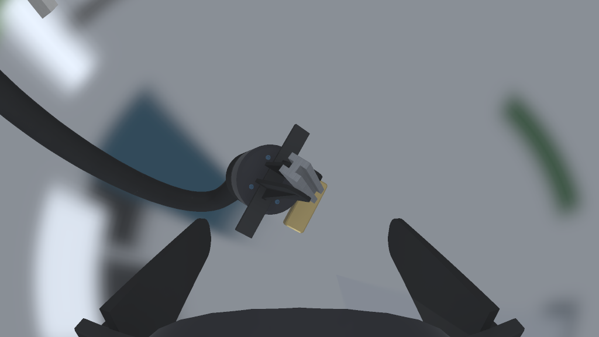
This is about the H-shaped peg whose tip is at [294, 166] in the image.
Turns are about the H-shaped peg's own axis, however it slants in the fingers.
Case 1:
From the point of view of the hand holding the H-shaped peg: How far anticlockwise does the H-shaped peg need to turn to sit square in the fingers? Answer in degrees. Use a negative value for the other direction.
-8
